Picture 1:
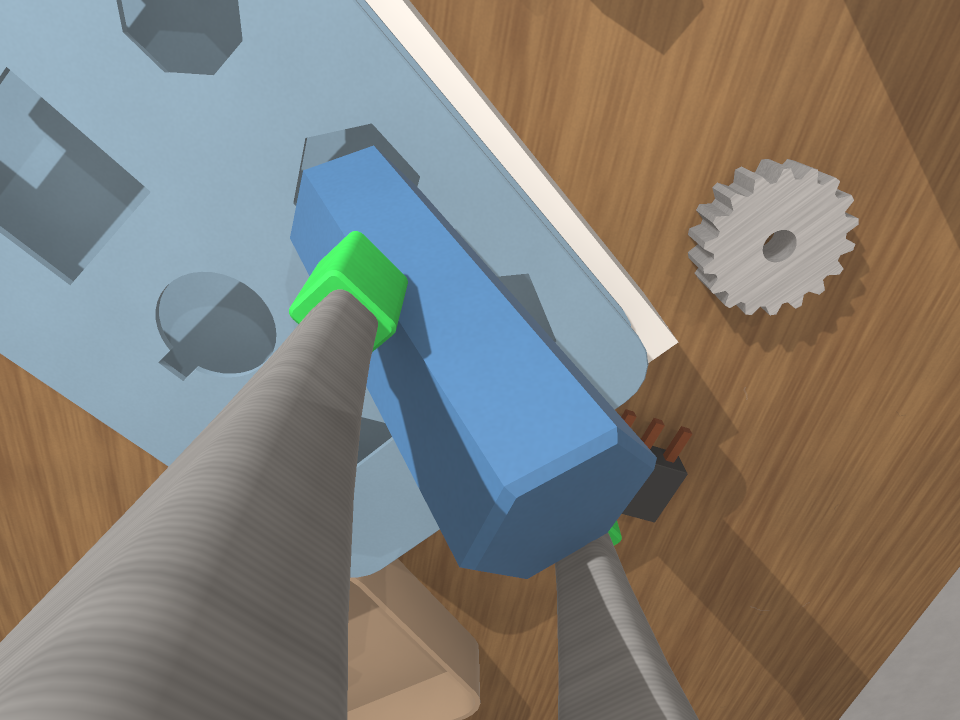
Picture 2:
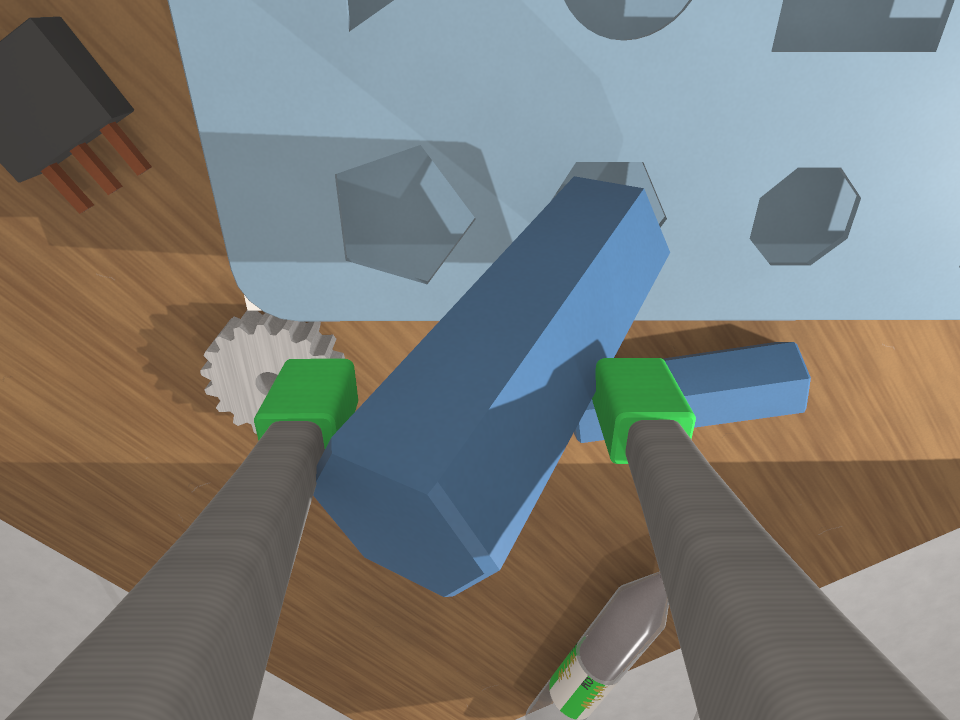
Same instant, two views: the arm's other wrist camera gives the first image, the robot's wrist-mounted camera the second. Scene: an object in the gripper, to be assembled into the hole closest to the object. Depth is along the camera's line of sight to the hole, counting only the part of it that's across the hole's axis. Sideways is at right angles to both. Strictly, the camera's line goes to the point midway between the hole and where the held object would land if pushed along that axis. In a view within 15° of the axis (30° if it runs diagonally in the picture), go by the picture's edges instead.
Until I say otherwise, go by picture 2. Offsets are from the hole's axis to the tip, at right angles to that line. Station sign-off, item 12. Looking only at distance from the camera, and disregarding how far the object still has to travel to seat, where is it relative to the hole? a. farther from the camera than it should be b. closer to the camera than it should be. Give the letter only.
b

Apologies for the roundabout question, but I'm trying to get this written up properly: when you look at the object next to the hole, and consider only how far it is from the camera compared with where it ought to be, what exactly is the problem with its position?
It's too close to the camera

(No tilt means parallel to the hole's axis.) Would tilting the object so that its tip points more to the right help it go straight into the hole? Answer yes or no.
no

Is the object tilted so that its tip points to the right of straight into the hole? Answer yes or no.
yes

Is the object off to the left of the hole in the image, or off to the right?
It's off to the left.

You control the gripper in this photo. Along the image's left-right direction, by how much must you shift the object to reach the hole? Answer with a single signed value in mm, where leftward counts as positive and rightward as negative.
-1.6 mm
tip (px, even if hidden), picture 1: [354, 210]
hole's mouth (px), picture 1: [356, 190]
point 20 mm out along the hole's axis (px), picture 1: [339, 214]
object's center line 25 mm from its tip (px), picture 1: [400, 276]
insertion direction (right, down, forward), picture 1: [-0.03, -0.49, 0.87]
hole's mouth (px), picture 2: [603, 218]
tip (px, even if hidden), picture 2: [604, 235]
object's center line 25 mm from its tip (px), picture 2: [558, 298]
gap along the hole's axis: 11.1 mm
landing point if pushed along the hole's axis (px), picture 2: [594, 218]
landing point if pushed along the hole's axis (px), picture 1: [362, 196]

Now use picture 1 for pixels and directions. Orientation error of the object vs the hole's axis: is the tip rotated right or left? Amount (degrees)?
26 degrees left

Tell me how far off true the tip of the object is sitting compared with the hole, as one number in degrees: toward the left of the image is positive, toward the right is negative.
26°

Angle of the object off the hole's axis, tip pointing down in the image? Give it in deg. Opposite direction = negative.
-14
